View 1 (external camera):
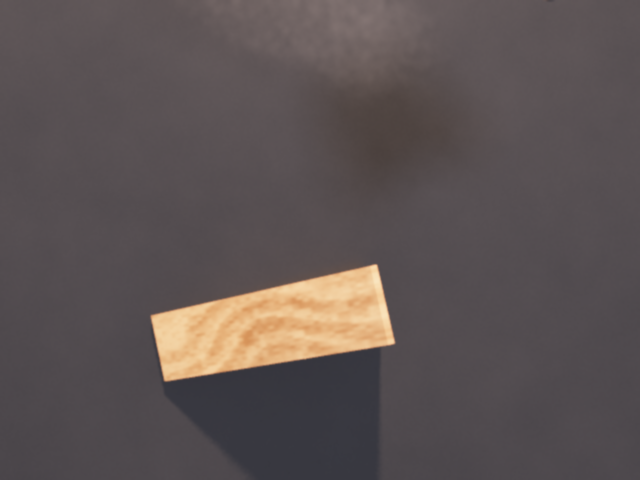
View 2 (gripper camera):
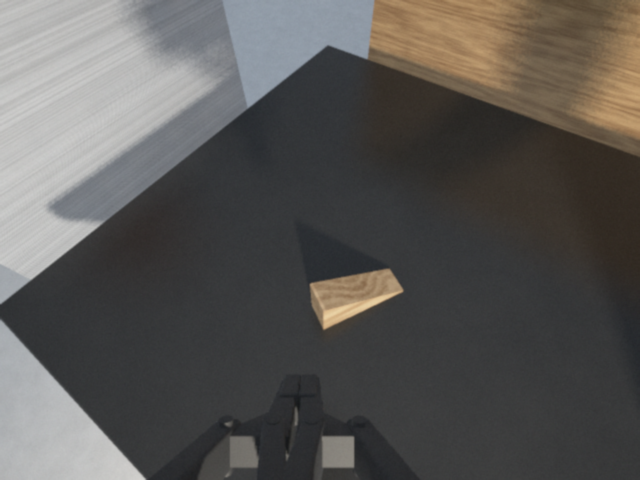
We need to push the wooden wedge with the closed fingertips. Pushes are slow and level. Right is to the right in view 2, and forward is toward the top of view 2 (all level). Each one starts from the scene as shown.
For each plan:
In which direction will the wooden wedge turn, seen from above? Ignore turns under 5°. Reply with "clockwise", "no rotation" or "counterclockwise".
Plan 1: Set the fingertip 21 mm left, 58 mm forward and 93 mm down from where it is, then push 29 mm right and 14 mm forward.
no rotation
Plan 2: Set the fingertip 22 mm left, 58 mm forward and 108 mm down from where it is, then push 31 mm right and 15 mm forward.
no rotation
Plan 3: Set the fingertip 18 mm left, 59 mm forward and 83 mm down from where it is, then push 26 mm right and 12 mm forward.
no rotation
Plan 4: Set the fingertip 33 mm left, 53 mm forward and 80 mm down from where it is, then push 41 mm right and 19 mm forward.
no rotation
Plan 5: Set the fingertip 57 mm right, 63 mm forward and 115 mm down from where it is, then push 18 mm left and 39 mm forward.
counterclockwise
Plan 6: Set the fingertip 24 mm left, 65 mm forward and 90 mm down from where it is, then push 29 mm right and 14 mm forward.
no rotation
